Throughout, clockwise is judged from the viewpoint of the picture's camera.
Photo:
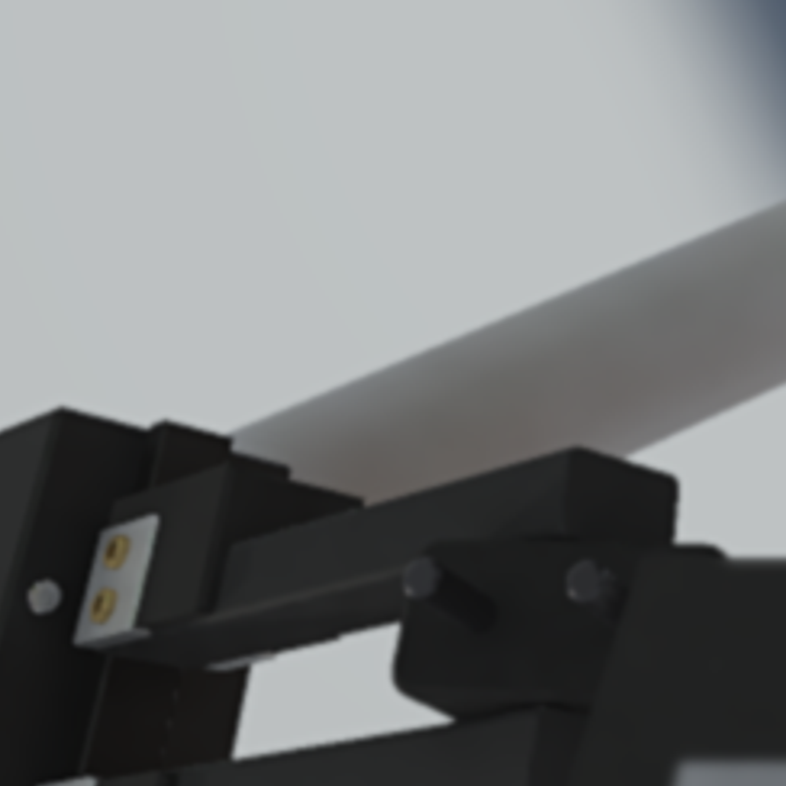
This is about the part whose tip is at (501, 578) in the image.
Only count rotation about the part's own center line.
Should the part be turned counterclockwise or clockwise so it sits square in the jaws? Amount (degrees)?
2° counterclockwise
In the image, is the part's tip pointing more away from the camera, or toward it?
toward
